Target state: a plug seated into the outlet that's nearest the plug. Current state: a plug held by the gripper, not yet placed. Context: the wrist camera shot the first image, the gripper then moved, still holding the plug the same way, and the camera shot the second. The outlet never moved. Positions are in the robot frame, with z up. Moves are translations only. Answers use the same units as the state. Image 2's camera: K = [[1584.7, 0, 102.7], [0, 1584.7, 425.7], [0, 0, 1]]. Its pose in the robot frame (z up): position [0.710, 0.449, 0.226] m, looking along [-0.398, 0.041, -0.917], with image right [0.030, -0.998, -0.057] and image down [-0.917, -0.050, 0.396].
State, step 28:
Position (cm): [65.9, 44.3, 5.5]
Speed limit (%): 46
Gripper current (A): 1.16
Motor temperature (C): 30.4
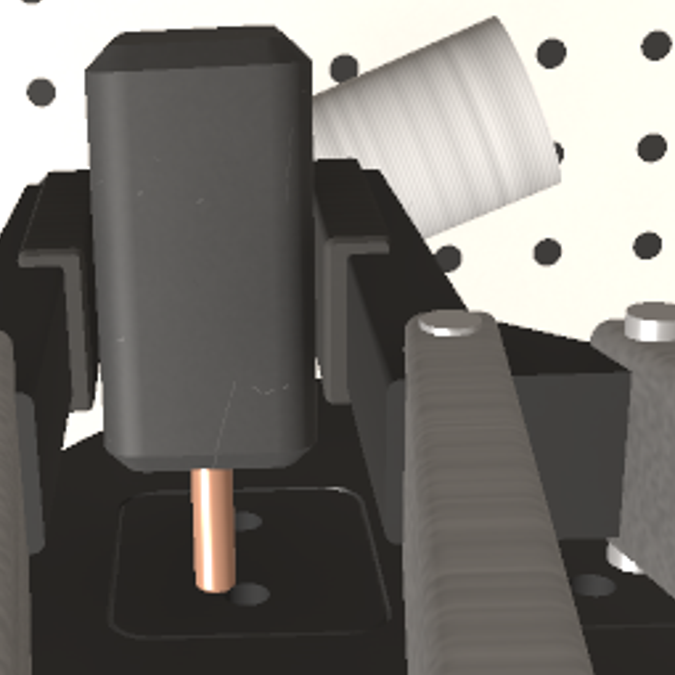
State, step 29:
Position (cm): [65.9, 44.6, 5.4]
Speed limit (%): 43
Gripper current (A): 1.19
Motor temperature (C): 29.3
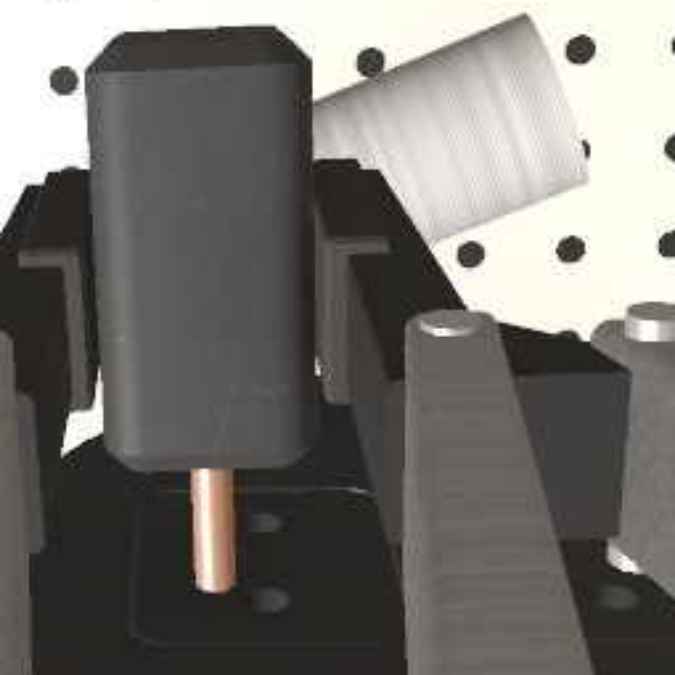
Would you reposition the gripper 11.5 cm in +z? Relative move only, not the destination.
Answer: [0.0, 0.0, 11.5]

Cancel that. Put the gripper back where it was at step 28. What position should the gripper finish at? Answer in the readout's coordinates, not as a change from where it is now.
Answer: [65.9, 44.3, 5.5]
